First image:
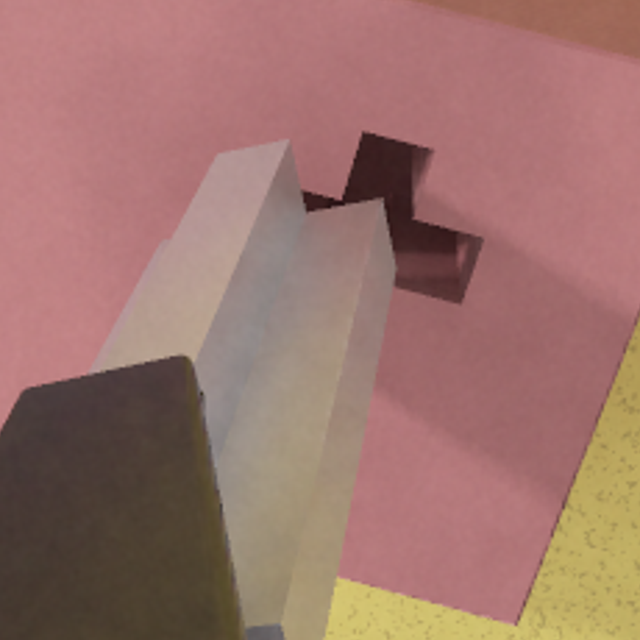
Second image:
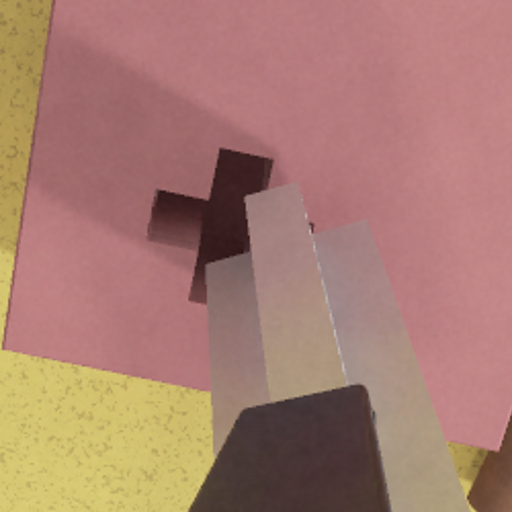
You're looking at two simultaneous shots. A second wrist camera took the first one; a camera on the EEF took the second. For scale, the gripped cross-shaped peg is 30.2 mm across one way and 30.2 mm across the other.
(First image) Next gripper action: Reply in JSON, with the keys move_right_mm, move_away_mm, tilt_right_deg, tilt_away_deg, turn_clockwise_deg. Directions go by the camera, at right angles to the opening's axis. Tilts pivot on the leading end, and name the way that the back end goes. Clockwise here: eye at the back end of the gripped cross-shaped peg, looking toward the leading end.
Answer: {"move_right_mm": 11.8, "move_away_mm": 1.9, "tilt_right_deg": 4, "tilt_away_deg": 1, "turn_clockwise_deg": 28}
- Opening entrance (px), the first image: [366, 243]
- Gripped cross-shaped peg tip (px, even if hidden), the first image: [278, 251]
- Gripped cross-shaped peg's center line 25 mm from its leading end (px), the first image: [255, 313]
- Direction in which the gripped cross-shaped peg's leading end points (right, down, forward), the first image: [0.23, -0.42, 0.88]
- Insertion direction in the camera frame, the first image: [0.17, -0.44, 0.88]
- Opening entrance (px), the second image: [229, 231]
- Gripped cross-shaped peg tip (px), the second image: [292, 264]
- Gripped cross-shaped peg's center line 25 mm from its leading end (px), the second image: [302, 316]
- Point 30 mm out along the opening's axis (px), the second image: [224, 285]
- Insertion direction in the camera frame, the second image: [0.02, -0.47, 0.88]
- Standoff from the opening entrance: 11.9 mm
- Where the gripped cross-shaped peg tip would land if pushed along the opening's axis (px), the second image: [291, 243]
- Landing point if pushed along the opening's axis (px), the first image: [283, 223]
